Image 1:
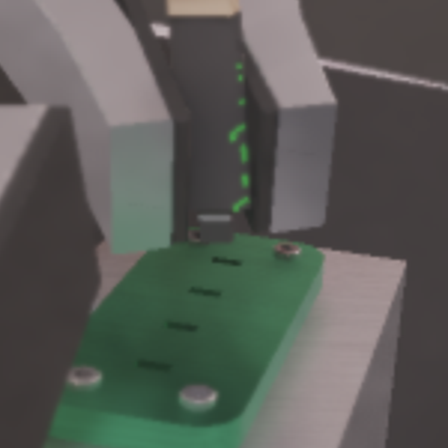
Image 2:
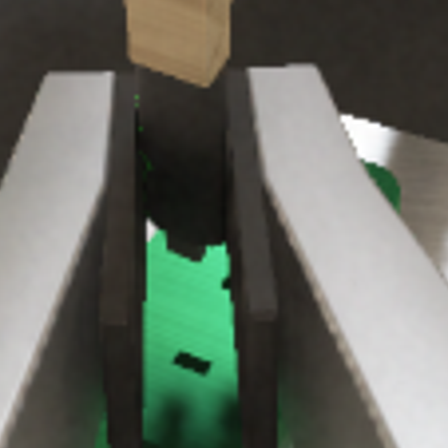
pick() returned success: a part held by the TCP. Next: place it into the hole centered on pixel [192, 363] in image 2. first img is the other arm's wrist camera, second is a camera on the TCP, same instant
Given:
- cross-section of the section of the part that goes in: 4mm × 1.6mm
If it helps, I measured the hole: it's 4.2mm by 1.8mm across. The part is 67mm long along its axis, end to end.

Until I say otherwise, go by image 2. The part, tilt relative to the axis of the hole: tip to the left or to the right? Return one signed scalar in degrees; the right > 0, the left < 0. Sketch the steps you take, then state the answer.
Tip at (186, 252)
30 mm back along its center line: (179, 47)
If it were straight, that would be at (145, 33)
The difference has a component of 30.5 px to the right
At about 11.56 px/mm, that's 30.5 / 11.56 = 2.6 mm
Its tail end leans asin(2.6 / 30) = 5° that way, so its tip points to the left
Final answer: -5

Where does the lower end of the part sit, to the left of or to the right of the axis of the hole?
Right

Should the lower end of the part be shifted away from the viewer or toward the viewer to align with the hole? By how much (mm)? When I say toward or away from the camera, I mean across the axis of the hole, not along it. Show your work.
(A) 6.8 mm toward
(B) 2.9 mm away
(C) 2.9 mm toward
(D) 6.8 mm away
Image 2: tip at (186, 252), hole at (192, 363)
Image 1: tip at (217, 241), hole at (205, 292)
Let g be the gap along the axis, d the offset away from image 2's camera, and s the offset to the right in image 2
s ≈ 1.6 mm
In image 2 it looks 11.4 mm out along the axis: 0.57 g + 0.82 d - 0.01 s = 11.4
In image 1 it looks 6.5 mm out along the axis: 0.91 g - 0.38 d - 0.16 s = 6.5
Solving: g = 10.3 mm, d = 6.8 mm
Final answer: A

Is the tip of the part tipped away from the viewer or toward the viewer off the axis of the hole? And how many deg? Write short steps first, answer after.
Tip at (186, 252)
30 mm back along its center line: (179, 47)
If it were straight, that would be at (145, 33)
The difference has a component of 18.5 px toward the viewer
At about 7.47 px/mm, that's 18.5 / 7.47 = 2.5 mm
Its tail end leans asin(2.5 / 30) = 5° that way, so its tip points away from the viewer
Final answer: 5° away
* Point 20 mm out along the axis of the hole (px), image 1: (214, 149)
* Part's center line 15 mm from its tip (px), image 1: (211, 125)
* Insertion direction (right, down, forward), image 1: [-0.11, 0.94, 0.34]
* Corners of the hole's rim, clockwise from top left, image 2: (179, 349), (213, 363), (205, 376), (171, 362)
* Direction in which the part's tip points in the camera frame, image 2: [0.02, 0.64, 0.77]
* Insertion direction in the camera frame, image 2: [0.12, 0.68, 0.72]
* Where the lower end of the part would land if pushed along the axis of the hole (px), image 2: (197, 310)
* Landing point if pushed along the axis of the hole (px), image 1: (212, 314)
